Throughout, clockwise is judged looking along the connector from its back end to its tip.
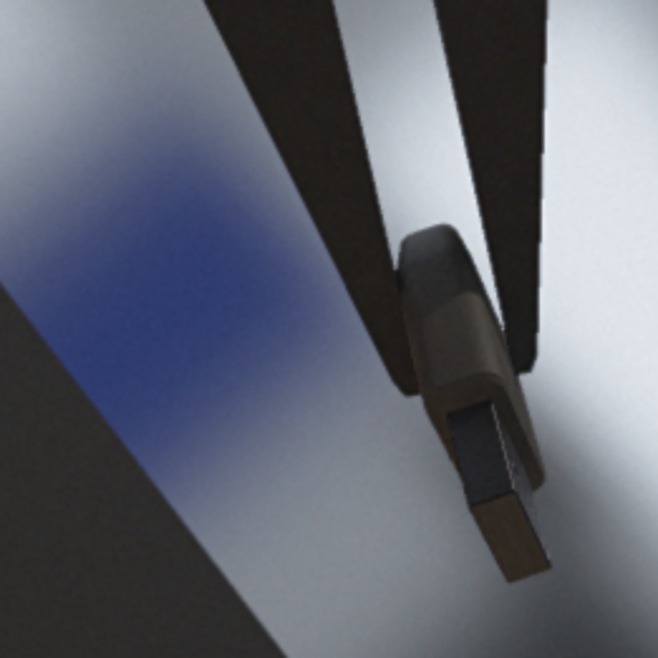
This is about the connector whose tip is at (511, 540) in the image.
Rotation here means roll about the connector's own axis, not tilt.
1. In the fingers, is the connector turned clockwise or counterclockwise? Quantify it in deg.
10 degrees clockwise
